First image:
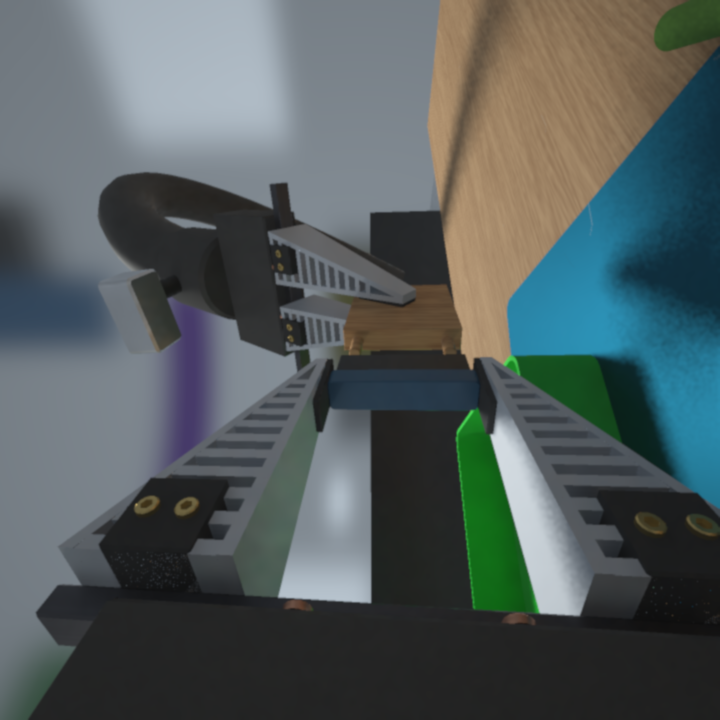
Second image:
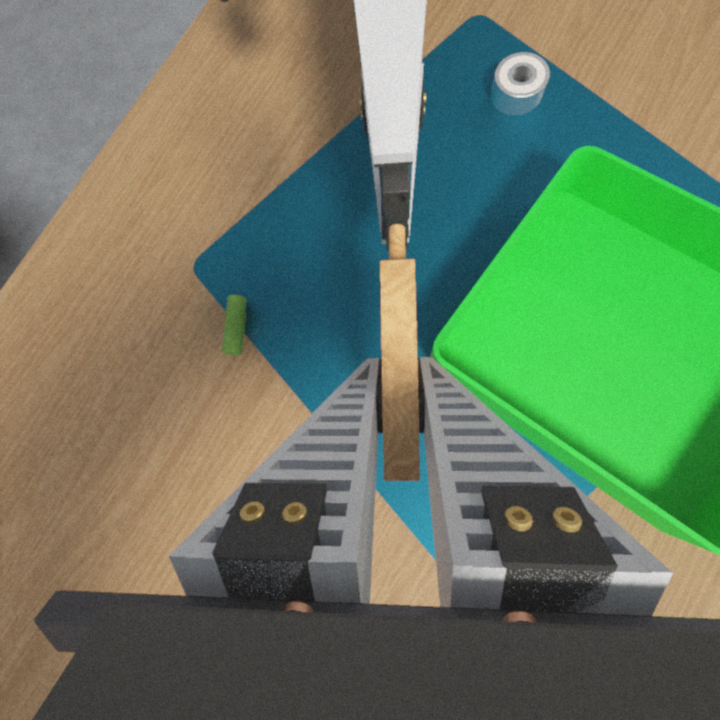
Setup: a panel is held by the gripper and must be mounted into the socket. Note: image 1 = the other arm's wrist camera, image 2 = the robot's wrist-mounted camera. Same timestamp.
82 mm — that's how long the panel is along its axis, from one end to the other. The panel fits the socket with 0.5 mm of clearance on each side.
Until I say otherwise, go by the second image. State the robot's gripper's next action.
It's lined up and straight, so slide it straight in.
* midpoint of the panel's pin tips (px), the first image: (401, 353)
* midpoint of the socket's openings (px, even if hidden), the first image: (402, 364)
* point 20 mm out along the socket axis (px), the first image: (401, 343)
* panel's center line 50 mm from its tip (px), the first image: (401, 312)
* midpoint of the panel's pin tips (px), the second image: (397, 250)
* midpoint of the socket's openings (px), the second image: (396, 226)
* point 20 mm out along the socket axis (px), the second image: (397, 275)
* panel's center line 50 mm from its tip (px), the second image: (399, 378)
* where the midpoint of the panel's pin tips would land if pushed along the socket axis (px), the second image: (396, 226)
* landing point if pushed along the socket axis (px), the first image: (402, 364)
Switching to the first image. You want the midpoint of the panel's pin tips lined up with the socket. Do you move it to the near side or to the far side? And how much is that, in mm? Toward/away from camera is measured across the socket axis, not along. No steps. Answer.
0.0 mm
